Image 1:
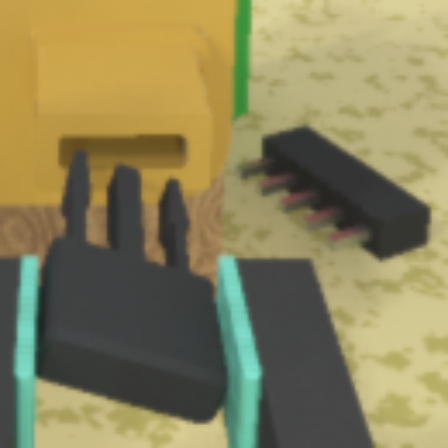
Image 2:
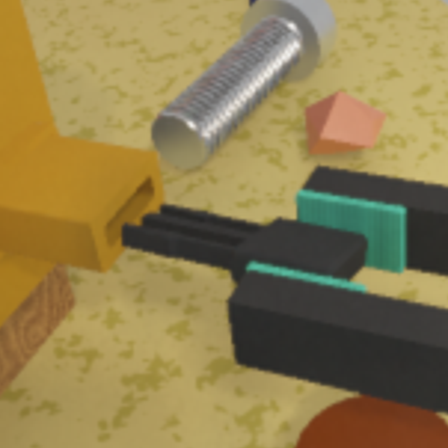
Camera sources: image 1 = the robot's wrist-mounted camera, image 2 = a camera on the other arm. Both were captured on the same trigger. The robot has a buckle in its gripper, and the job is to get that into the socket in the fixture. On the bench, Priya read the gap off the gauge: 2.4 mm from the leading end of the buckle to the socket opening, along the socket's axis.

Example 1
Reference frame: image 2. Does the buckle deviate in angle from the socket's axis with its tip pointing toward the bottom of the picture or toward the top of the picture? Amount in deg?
up, 1 deg
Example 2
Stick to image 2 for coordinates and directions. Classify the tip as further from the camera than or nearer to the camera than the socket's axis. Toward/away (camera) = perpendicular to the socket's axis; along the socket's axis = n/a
further
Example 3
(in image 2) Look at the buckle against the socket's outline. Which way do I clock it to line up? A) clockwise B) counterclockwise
B
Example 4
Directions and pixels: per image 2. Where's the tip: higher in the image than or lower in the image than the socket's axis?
lower
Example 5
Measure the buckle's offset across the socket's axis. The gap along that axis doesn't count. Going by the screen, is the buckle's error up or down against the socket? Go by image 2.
The error is down on the screen.
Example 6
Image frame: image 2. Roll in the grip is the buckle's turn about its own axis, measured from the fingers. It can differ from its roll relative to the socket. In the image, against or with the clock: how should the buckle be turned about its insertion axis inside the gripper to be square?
against the clock
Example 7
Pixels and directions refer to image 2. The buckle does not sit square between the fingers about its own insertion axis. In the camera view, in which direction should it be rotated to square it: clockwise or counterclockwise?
Counterclockwise
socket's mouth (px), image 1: (122, 152)
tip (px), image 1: (123, 177)
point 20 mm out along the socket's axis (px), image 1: (128, 227)
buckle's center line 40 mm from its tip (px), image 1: (130, 359)
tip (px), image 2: (143, 224)
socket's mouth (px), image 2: (130, 211)
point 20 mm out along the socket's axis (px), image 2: (221, 228)
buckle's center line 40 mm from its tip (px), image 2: (330, 264)
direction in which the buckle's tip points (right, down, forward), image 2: [-0.92, -0.21, 0.32]
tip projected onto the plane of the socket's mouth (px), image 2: (133, 222)
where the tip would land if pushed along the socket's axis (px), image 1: (122, 169)
